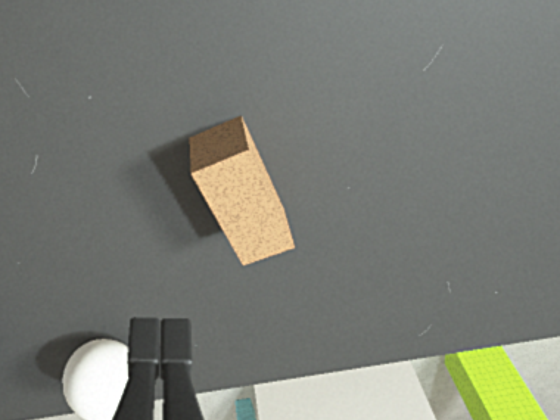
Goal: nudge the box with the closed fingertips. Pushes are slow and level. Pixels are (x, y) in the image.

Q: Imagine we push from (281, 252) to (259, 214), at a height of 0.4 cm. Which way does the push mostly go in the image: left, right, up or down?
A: up

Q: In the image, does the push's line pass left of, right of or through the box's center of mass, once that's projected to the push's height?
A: Through it

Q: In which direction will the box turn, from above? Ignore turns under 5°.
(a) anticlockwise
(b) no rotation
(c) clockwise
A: b
